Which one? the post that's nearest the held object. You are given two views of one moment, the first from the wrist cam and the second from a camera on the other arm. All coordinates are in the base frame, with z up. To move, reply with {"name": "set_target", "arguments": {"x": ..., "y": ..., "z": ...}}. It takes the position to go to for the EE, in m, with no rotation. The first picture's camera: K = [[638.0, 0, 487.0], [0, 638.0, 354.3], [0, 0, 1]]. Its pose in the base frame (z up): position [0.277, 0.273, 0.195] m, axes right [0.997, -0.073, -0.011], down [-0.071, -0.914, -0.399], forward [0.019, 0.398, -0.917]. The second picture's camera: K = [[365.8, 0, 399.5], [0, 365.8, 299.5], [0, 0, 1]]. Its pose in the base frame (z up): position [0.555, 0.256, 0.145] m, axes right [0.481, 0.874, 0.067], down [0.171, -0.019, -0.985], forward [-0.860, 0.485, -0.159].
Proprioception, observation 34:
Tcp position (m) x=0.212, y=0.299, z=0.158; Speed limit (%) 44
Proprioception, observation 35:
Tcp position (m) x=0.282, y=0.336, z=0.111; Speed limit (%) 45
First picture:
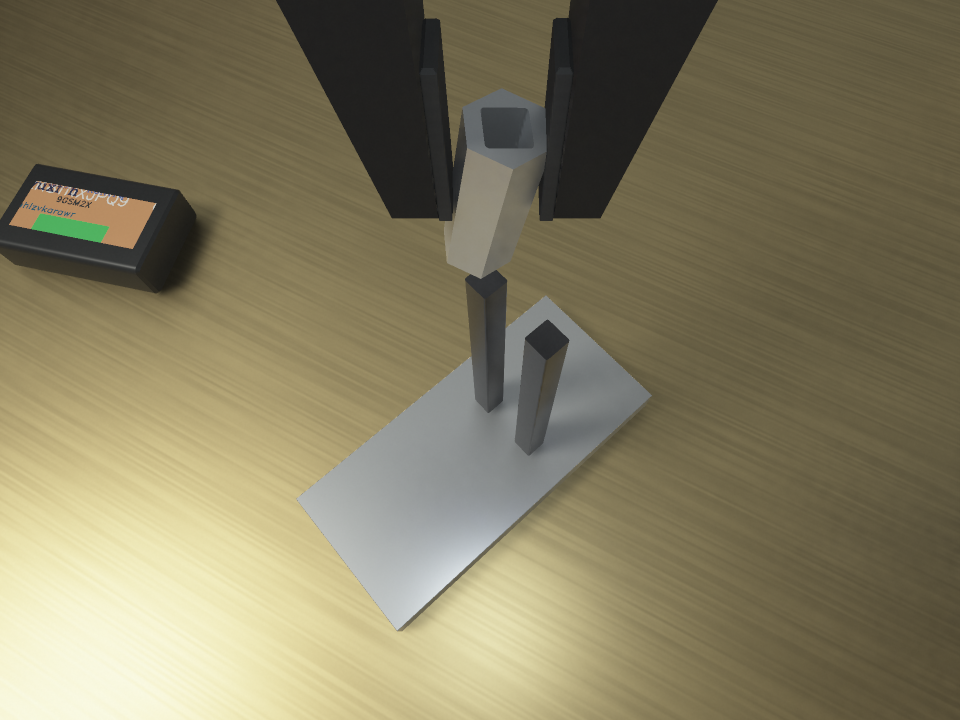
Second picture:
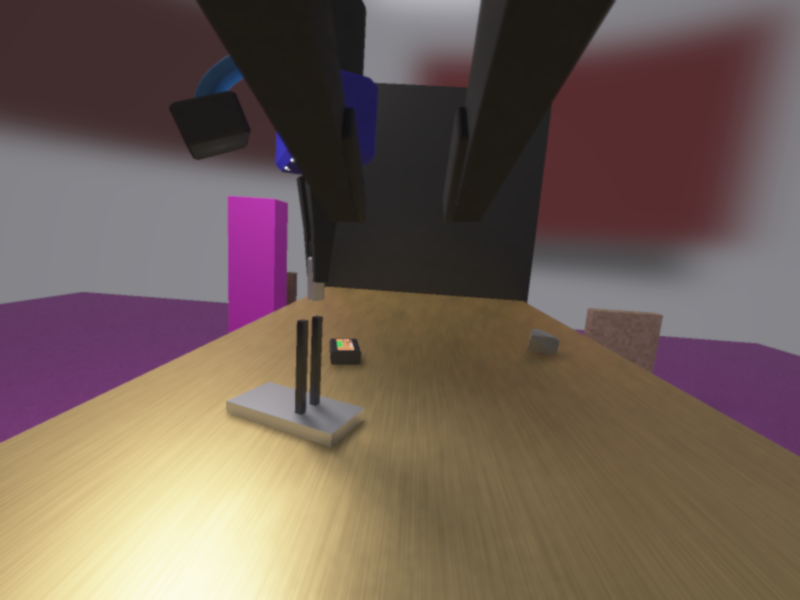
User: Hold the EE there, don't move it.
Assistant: {"name": "set_target", "arguments": {"x": 0.282, "y": 0.336, "z": 0.111}}
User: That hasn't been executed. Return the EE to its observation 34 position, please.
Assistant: {"name": "set_target", "arguments": {"x": 0.212, "y": 0.299, "z": 0.158}}
